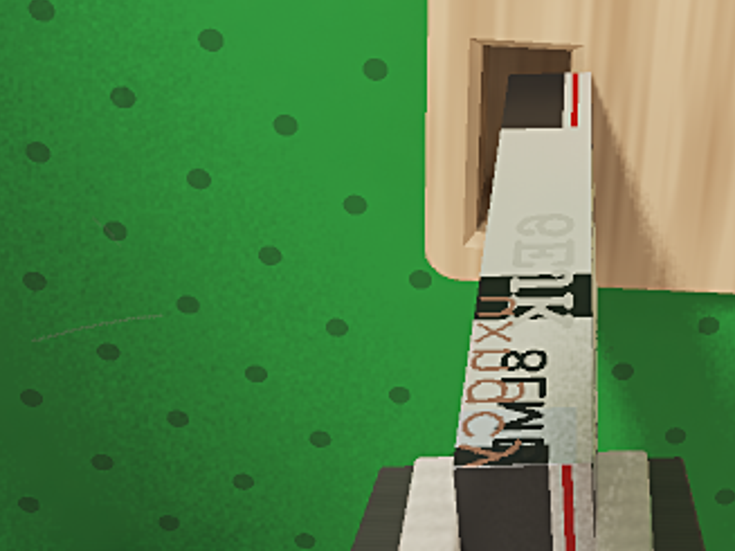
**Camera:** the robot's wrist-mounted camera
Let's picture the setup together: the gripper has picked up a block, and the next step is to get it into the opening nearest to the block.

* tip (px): [553, 165]
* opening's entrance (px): [522, 150]
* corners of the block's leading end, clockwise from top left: [508, 74], [590, 72], [595, 250], [519, 253]
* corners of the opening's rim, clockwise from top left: [481, 50], [572, 55], [559, 242], [474, 238]
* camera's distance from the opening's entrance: 19.3 cm
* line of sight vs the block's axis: 31°
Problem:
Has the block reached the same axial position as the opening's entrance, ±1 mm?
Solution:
yes
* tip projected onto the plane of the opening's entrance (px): [553, 165]
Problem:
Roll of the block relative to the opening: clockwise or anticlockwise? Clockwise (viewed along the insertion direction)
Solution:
anticlockwise
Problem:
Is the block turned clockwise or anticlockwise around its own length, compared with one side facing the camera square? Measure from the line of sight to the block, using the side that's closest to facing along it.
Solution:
anticlockwise
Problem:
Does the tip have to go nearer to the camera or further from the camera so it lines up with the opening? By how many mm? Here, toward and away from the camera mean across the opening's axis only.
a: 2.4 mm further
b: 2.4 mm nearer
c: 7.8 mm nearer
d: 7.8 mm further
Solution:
b
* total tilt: 0°
